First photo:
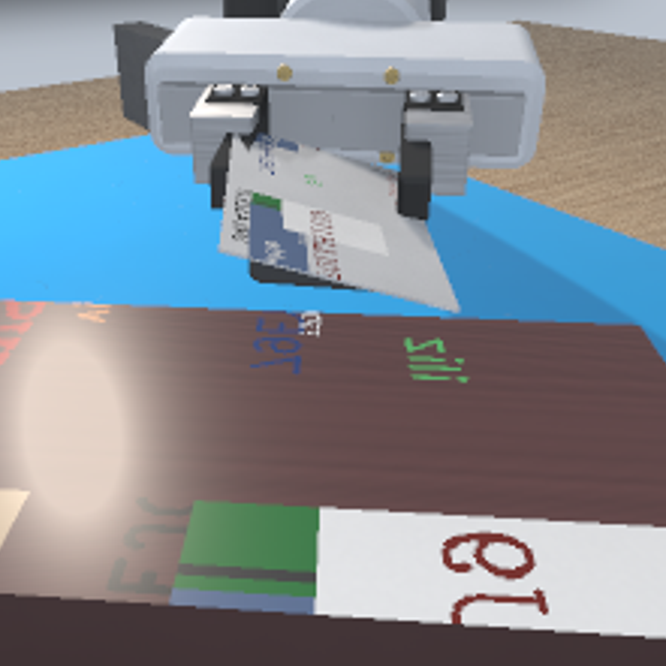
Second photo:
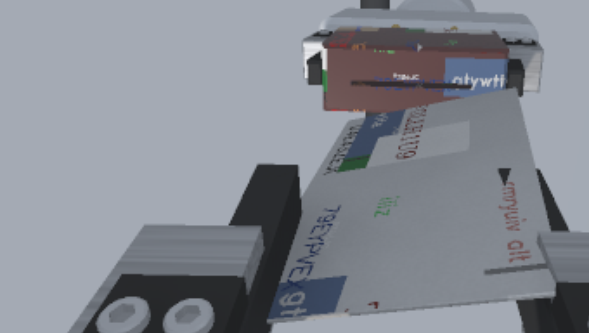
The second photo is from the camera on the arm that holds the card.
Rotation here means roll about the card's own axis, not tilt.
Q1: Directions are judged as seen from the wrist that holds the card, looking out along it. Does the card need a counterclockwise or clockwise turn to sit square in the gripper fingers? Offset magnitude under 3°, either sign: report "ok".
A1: Clockwise

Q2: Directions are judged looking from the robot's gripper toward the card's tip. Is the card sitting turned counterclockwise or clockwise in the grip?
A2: Counterclockwise

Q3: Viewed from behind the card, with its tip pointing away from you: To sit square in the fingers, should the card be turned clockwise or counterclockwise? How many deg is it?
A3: Clockwise, 16°
